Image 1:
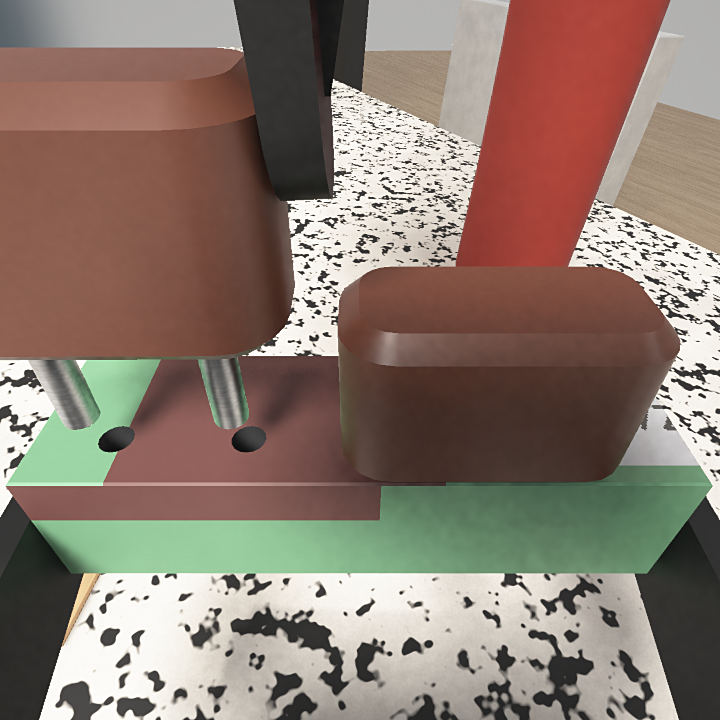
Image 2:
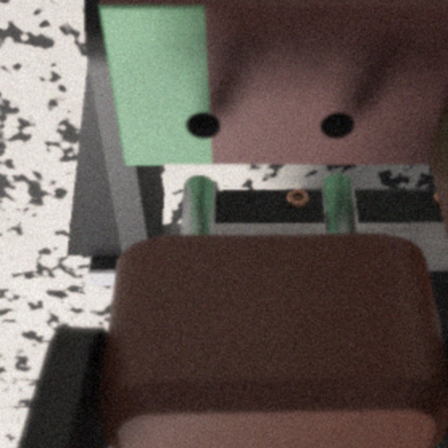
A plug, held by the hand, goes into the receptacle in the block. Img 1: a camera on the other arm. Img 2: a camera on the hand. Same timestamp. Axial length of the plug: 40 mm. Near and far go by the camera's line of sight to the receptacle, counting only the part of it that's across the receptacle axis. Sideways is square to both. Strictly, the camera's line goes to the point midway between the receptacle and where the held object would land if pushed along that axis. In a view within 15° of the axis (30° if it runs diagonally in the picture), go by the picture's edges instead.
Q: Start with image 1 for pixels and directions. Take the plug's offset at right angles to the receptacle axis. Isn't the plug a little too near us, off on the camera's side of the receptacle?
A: Yes
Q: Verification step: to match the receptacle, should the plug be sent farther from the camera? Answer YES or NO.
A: YES
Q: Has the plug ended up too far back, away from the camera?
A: No
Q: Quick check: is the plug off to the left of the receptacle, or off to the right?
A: It's off to the left.
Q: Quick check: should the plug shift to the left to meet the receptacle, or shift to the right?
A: It should shift to the right.
